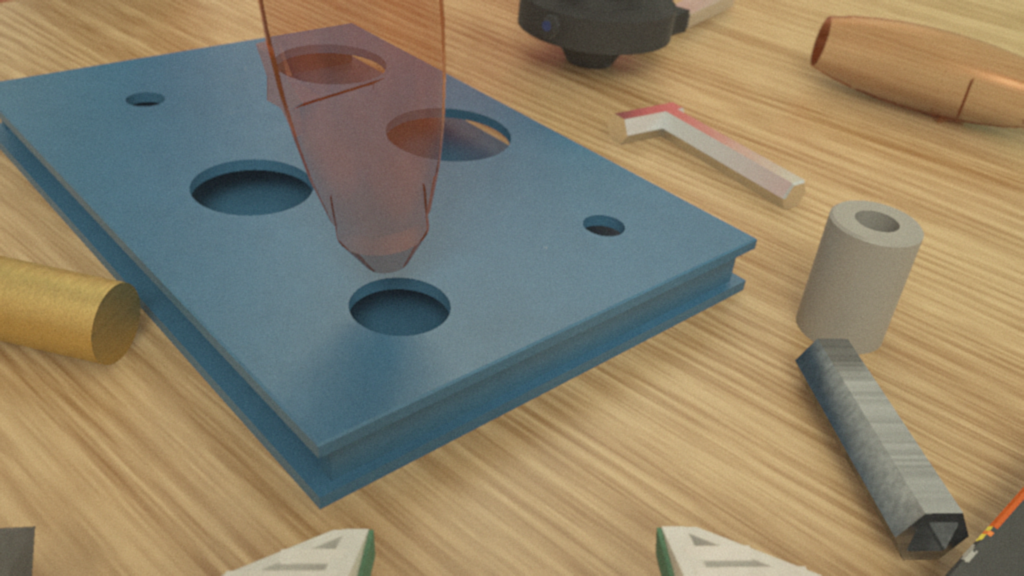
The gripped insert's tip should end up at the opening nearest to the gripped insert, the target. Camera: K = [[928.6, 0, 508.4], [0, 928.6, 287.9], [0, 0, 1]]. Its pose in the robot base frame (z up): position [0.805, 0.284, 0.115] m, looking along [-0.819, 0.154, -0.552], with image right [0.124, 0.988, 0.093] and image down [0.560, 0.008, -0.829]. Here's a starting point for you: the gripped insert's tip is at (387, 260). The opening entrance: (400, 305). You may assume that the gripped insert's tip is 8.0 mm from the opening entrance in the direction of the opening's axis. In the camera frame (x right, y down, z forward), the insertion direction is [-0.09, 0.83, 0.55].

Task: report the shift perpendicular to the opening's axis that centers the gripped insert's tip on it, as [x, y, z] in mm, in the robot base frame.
[2.9, 2.5, 0.0]
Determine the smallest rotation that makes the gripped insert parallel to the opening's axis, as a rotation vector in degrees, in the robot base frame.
[-7, -2, 0]
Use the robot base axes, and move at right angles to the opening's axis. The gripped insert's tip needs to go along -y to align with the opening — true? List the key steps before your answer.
Move right ≈ 2.6 mm, along [0.04, 1.00, 0.00]
Move to the far side ≈ -2.8 mm, along [-1.00, 0.04, 0.00]
y: 2.6 × 1.0 + -2.8 × 0.04 = 2.5 mm
Answer: No
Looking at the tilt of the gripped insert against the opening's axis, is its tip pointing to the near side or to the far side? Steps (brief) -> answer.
Tip at (387, 260)
30 mm back along its center line: (367, 111)
If it were straight, that would be at (390, 108)
The difference has a component of 2.3 px to the near side
At about 2.42 px/mm, that's 2.3 / 2.42 = 1.0 mm
Its tail end leans asin(1.0 / 30) = 2° that way, so its tip points to the far side
Answer: Far side
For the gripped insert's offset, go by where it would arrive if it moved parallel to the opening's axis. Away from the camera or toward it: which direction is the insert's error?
Away from the camera.
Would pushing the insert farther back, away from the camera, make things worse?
Yes
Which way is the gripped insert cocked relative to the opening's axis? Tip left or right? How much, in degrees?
7° right
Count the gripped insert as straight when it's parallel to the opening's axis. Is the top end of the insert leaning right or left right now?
Left
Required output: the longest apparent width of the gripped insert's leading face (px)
45
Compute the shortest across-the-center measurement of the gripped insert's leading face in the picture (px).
24
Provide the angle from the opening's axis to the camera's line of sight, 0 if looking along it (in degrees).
55
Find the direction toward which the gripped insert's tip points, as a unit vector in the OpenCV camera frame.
[0.03, 0.81, 0.59]
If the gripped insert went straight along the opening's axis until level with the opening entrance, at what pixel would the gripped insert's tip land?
(386, 296)
